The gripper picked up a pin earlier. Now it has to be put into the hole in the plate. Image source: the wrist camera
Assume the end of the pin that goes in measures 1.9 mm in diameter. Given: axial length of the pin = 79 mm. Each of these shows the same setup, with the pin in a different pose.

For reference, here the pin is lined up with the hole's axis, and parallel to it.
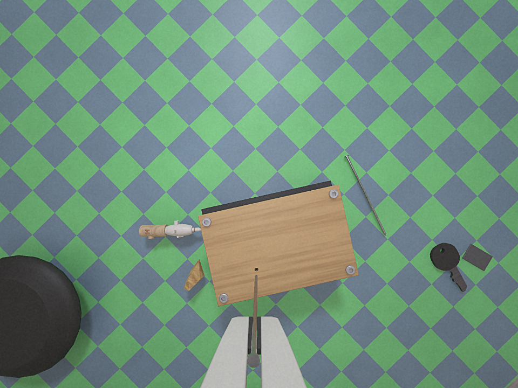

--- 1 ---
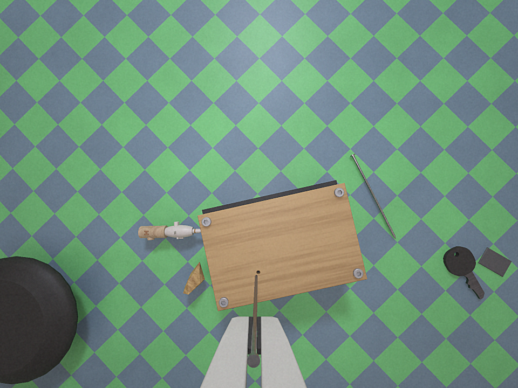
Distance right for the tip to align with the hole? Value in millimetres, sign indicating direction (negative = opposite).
1.1
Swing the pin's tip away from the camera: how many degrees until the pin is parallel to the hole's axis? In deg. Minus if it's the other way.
2
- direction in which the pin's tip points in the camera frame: [0.00, 0.00, 1.00]

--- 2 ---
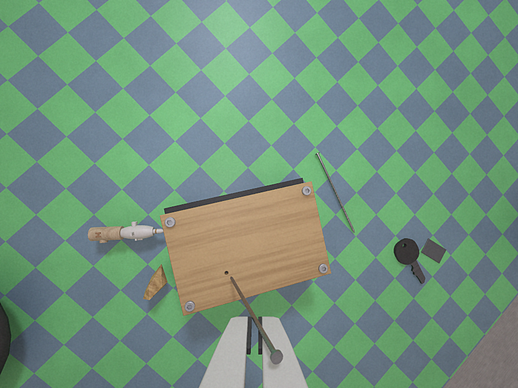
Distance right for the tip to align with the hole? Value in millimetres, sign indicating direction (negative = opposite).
-2.7
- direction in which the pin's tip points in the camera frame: [-0.31, 0.00, 0.95]

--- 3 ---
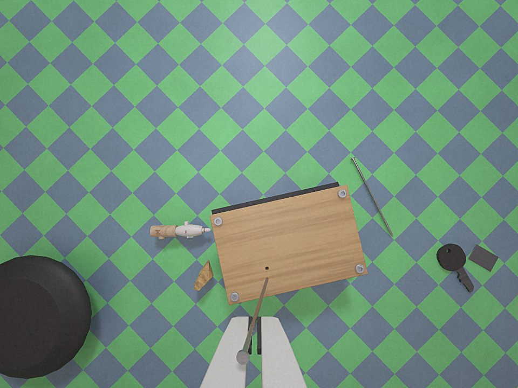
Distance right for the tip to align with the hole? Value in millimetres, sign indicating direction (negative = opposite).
0.3
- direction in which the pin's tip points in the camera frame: [0.14, 0.02, 0.99]

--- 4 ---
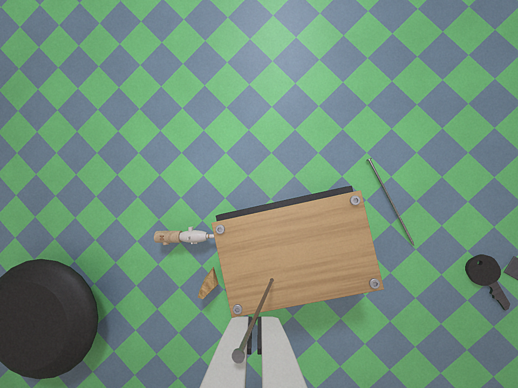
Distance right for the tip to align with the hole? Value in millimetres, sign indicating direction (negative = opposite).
-0.4
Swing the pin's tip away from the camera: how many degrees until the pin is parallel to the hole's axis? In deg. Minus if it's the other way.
-1
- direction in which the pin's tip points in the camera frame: [0.20, 0.03, 0.98]

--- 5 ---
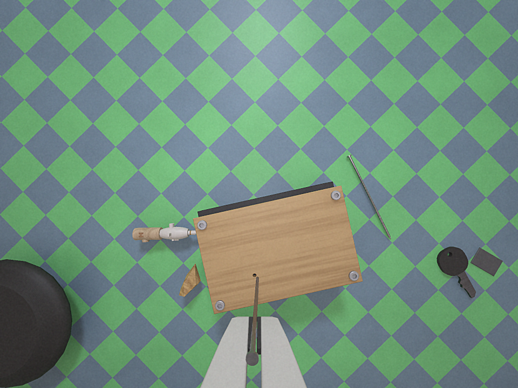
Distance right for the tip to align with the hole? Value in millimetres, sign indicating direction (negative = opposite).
-2.1
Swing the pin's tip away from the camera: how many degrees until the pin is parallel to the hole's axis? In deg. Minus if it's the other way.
-1
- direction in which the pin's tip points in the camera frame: [0.02, 0.02, 1.00]

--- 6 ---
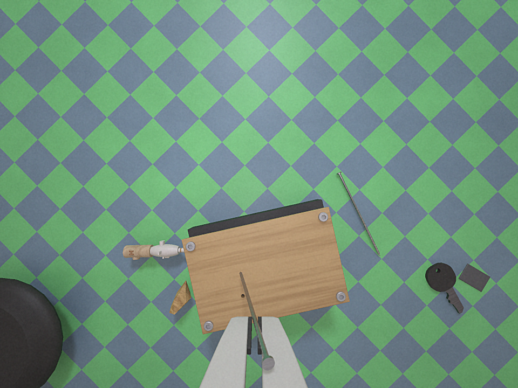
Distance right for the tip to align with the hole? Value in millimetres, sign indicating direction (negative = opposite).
4.7
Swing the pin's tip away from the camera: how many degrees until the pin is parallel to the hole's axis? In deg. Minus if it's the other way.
1
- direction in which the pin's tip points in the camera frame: [-0.20, -0.05, 0.98]
